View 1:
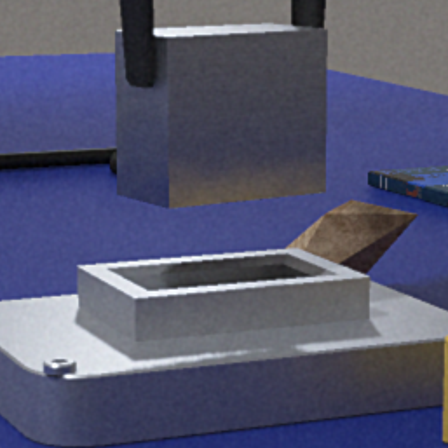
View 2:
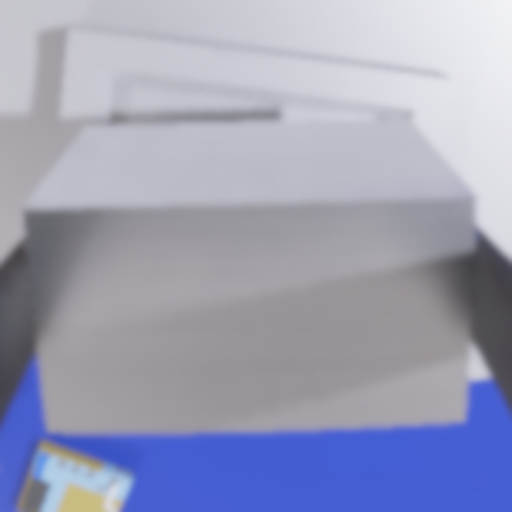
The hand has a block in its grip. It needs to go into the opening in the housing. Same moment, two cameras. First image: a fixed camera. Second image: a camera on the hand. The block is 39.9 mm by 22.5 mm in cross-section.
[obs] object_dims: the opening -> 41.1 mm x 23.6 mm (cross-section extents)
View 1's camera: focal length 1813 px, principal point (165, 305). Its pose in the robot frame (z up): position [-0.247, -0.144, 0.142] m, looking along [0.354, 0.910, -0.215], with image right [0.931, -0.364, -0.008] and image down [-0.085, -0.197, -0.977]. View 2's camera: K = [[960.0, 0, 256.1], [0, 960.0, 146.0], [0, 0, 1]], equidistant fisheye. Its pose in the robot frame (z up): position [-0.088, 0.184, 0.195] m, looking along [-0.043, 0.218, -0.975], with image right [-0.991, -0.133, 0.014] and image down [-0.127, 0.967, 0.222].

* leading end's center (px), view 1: (221, 193)
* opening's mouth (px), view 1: (221, 271)
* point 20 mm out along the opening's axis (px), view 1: (221, 182)
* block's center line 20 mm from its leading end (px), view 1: (221, 102)
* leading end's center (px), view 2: (250, 210)
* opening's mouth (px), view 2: (245, 182)
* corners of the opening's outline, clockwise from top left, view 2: (111, 83), (399, 121), (372, 276), (95, 242)
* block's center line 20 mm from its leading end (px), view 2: (251, 264)
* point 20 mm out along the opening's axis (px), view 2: (245, 225)
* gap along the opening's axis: 1.76 cm
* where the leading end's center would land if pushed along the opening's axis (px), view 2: (249, 174)
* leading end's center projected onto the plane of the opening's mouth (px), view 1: (221, 272)

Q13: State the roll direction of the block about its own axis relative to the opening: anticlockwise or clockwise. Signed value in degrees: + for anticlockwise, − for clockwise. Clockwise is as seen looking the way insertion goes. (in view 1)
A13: 9

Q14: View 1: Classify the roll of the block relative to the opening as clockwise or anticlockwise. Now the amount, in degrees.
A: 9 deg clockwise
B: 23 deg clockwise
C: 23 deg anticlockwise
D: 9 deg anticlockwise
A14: D

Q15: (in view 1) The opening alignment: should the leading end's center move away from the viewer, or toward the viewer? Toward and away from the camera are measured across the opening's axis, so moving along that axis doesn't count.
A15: away

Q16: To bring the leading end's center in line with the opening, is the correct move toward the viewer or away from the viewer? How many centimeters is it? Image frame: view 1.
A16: 0.13 cm away

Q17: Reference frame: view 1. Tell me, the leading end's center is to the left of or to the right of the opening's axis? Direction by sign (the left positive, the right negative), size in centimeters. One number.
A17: -0.01

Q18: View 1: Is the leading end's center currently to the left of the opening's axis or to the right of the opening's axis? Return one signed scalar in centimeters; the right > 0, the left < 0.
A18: 0.01
